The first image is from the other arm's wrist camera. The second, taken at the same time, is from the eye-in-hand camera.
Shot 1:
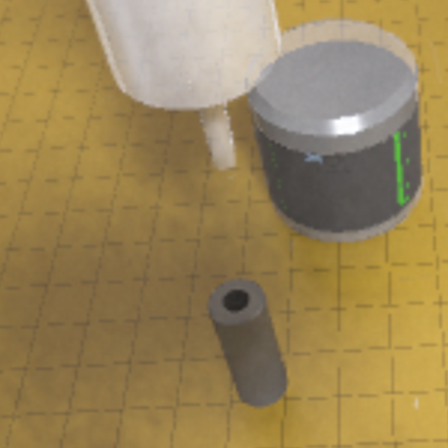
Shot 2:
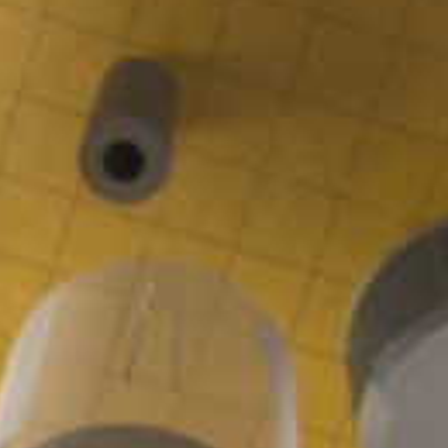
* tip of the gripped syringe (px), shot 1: (225, 161)
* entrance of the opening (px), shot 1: (236, 300)
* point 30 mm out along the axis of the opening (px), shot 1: (198, 179)
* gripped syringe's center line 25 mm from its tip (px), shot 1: (190, 28)
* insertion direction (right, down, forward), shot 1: [0.03, 0.64, 0.77]
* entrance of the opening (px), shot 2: (123, 161)
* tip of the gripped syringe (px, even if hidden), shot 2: (163, 295)
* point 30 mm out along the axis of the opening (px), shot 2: (101, 258)
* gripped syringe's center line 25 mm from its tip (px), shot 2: (147, 413)
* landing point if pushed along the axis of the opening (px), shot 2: (174, 204)
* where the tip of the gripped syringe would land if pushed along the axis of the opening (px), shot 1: (254, 269)

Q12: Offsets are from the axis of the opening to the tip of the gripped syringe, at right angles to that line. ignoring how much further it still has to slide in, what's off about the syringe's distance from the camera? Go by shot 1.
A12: it's too far

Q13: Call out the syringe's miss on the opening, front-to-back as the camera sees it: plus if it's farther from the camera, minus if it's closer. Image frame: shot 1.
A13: +5.4 mm

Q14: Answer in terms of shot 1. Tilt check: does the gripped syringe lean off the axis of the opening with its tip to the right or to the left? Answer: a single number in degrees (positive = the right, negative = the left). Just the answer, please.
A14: 0

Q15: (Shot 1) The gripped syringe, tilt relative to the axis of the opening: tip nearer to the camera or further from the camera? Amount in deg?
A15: 0°

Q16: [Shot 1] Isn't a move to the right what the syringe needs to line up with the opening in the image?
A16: No
